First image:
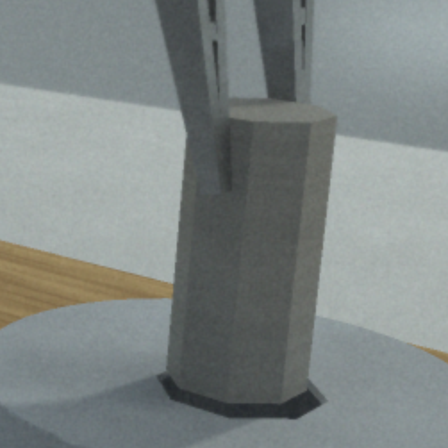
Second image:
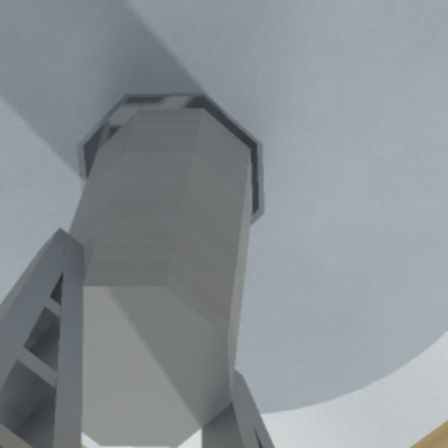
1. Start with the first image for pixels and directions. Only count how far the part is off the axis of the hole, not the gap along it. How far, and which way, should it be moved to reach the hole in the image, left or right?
1.1 mm right
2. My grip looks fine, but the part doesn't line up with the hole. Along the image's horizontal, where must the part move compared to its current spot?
To the right of it.
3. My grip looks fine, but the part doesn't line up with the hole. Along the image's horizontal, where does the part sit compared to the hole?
To the left of it.
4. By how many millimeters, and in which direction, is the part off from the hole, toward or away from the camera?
0.7 mm away from the camera
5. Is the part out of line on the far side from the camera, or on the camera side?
On the far side from the camera, 0.7 mm.
